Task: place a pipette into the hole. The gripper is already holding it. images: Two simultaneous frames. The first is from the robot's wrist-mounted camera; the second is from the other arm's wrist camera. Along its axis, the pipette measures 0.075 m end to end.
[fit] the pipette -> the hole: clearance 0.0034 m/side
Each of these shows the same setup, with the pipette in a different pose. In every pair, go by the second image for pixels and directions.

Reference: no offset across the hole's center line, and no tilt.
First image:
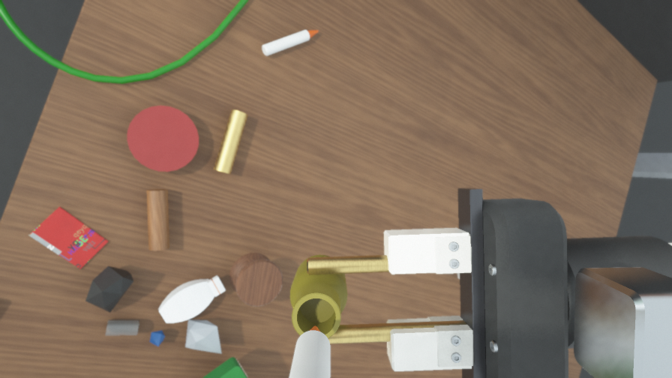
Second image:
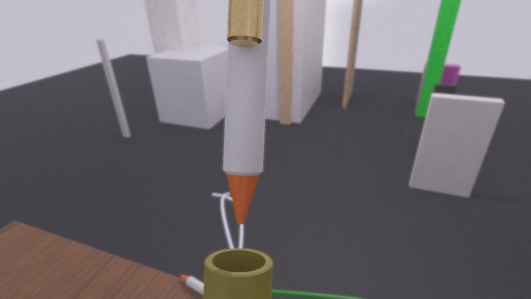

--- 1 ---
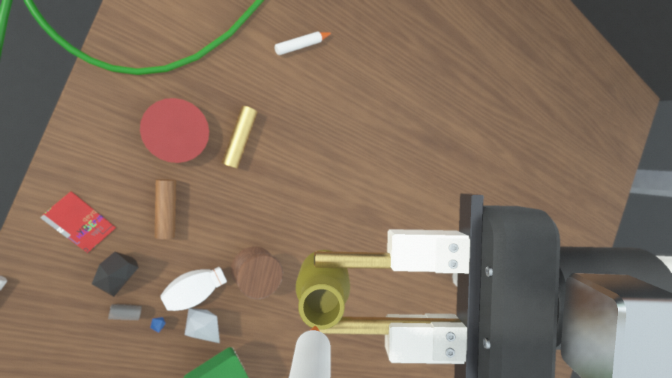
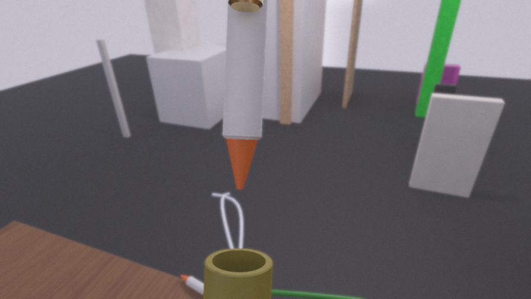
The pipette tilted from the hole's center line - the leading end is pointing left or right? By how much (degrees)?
0°

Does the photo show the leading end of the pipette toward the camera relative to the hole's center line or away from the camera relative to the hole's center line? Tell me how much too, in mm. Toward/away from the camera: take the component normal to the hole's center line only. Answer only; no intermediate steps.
2 mm away
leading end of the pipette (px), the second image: [239, 188]
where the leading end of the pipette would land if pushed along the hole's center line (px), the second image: [236, 257]

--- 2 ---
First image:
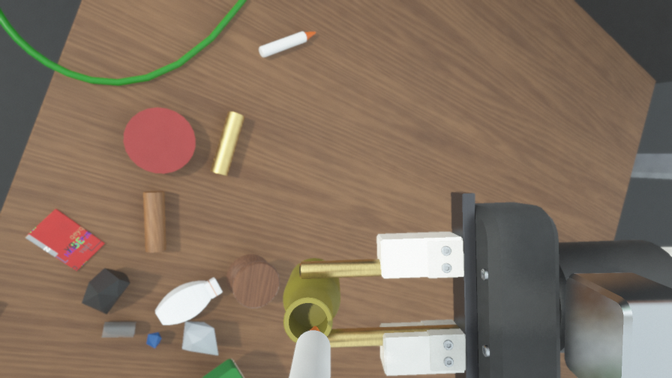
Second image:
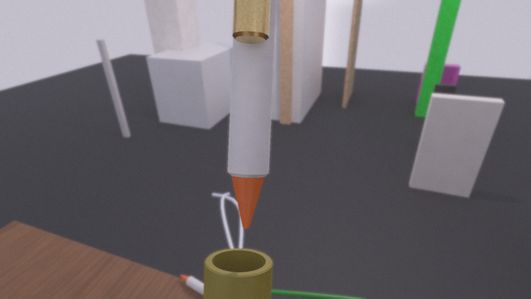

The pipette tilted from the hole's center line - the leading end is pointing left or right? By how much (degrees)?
0°

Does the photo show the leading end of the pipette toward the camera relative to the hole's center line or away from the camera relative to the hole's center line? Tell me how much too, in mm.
4 mm toward
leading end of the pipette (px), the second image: [245, 227]
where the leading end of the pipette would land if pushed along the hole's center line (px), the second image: [244, 265]
